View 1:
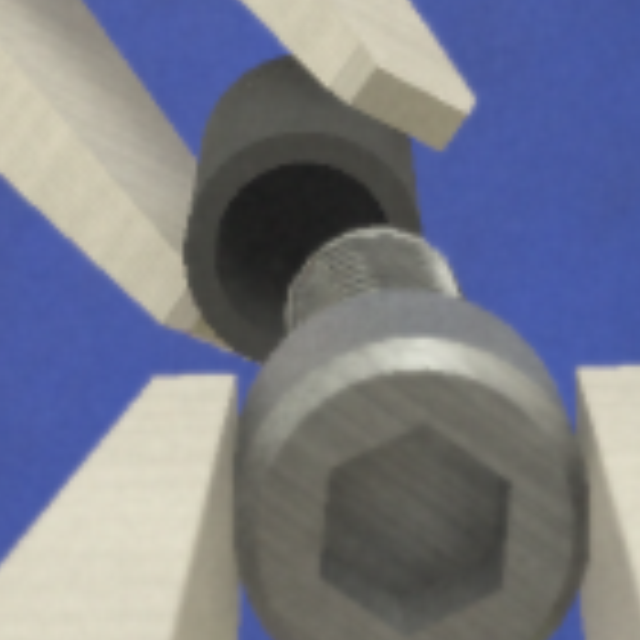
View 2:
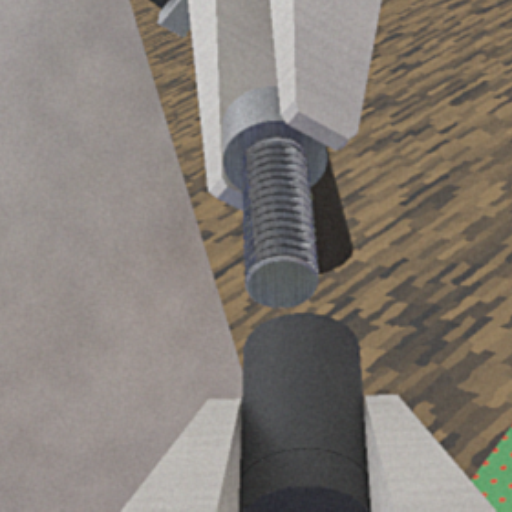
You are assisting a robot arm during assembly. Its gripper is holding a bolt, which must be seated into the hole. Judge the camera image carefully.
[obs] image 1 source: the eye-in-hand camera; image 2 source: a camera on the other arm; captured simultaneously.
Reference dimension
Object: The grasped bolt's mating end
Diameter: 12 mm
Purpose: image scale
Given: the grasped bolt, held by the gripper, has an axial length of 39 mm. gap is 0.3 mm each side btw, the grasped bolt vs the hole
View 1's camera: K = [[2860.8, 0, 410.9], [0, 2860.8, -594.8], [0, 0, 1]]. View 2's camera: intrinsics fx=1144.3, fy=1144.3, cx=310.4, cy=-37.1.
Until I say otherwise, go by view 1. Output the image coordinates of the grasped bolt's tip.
(375, 317)
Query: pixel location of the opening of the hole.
(303, 251)
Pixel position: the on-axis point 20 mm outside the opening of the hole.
(301, 341)
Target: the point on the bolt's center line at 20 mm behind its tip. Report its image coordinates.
(393, 413)
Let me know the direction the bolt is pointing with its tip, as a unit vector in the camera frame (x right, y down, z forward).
[-0.06, 0.04, 1.00]
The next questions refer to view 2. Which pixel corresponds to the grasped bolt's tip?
(282, 284)
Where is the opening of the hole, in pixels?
(301, 351)
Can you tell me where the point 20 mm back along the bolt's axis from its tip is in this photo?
(277, 194)
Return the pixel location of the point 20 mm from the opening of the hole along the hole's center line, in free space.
(299, 246)
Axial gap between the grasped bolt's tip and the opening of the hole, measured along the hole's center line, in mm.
15.6 mm
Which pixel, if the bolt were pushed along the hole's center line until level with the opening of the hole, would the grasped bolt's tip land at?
(282, 368)
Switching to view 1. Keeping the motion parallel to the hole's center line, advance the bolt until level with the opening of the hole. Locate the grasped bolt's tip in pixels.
(371, 249)
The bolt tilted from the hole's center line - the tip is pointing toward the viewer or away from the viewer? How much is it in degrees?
2° away
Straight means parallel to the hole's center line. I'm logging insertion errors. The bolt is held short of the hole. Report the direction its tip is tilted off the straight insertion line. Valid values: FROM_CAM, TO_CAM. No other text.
FROM_CAM
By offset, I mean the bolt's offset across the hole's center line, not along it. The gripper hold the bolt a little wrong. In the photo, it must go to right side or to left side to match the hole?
Left side
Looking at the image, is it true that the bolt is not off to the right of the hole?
No
